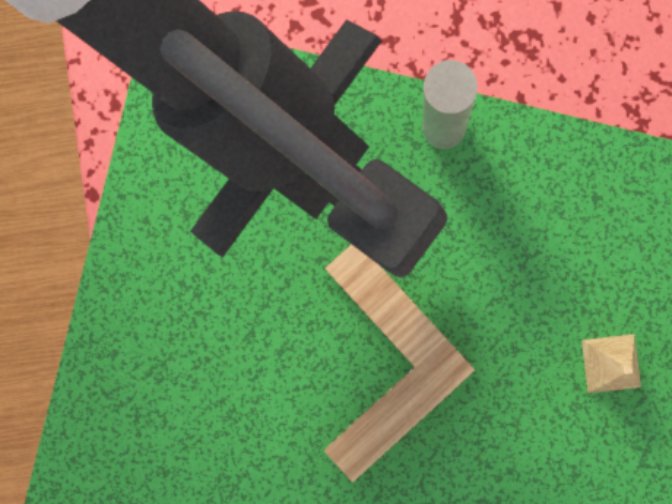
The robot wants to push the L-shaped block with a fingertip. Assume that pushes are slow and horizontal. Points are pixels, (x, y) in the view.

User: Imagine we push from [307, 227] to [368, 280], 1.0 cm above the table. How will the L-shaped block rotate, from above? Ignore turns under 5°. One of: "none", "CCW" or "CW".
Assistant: CW
